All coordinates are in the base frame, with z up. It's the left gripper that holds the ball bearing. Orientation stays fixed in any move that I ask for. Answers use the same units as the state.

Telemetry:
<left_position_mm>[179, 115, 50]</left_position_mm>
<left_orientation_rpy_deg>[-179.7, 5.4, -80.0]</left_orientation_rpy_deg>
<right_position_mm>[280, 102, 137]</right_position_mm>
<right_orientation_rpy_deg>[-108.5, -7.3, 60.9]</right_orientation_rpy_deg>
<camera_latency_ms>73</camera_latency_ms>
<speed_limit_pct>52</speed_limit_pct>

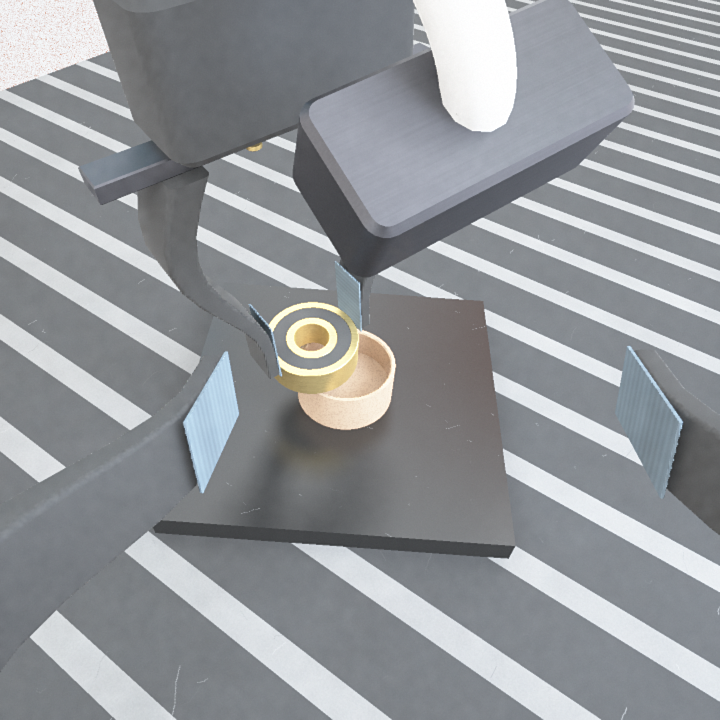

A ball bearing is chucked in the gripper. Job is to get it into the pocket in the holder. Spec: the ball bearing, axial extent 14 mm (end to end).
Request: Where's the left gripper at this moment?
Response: [179, 115, 50]
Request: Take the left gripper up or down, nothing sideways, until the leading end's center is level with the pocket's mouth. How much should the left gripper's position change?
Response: [0, 0, -5]
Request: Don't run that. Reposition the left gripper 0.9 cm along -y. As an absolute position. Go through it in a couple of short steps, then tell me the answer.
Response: Now at [179, 115, 50]
Move by [0, -9, 0]
x: 179 + 0 = 179
y: 115 - 9 = 106
z: 50 + 0 = 50
Final answer: [179, 106, 50]
